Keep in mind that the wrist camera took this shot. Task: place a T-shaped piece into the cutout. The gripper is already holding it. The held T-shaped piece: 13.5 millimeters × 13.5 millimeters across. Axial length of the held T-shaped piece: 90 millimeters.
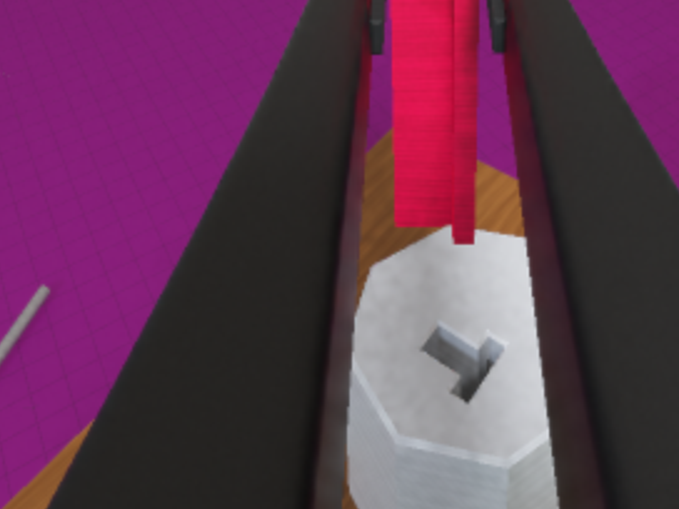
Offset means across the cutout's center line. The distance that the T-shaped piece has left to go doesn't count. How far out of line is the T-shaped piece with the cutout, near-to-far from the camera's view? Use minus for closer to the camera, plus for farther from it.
-7.8 mm
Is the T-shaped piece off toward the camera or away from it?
toward
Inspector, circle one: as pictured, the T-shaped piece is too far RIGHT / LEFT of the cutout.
Left
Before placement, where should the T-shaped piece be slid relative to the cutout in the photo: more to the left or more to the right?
It should be slid more to the right.
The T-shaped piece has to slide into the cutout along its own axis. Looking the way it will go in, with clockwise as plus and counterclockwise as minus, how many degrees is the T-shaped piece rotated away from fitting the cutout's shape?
-36°
